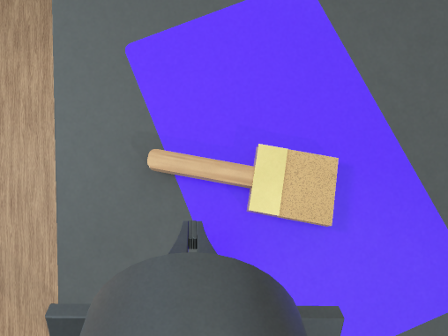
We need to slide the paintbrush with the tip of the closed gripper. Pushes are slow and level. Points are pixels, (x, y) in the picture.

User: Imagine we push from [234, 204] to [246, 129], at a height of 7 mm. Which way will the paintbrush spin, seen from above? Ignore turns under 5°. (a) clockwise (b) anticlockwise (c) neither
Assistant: a
